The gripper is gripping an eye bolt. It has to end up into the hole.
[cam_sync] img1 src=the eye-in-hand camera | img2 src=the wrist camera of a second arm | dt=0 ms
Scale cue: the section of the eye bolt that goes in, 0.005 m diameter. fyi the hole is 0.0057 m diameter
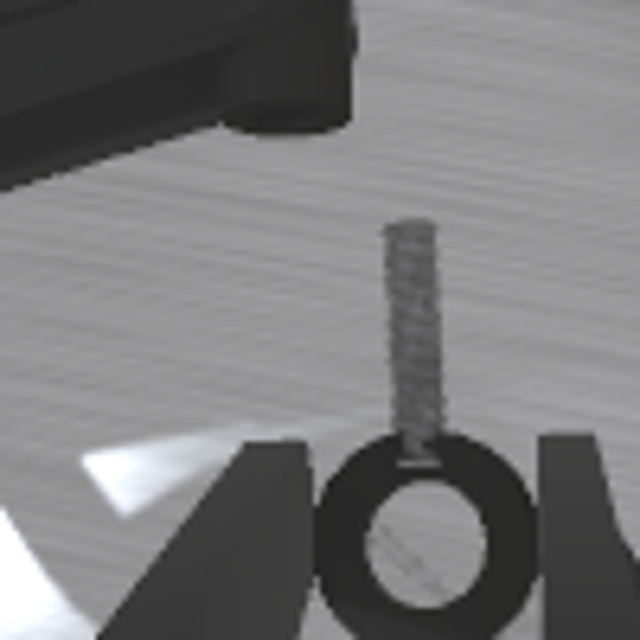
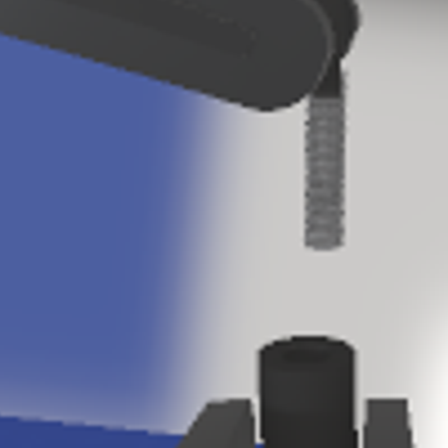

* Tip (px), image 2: (323, 245)
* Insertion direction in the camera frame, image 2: [0.00, 0.89, 0.45]
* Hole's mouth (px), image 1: (286, 119)
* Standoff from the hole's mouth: 9.9 mm
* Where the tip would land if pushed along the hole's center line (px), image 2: (325, 321)
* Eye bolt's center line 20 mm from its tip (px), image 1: (420, 453)
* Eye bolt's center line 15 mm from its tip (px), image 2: (325, 123)
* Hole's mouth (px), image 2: (306, 353)
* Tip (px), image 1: (409, 223)
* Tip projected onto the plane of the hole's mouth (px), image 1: (407, 115)
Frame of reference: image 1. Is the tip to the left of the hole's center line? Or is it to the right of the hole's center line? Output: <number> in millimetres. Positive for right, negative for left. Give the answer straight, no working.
+10.7
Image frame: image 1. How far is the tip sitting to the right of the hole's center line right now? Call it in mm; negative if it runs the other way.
+10.7
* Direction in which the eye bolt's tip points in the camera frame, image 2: [-0.03, 0.90, 0.43]
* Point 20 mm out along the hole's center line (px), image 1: (288, 342)
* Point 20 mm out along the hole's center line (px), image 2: (301, 184)
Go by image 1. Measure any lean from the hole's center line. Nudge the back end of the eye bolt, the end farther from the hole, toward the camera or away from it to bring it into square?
Toward the camera
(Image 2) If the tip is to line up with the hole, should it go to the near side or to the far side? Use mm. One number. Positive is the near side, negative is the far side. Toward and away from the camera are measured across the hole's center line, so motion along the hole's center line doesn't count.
+10.4
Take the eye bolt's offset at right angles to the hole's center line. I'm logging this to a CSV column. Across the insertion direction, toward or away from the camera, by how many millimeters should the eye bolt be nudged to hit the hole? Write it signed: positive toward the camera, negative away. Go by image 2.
10.4
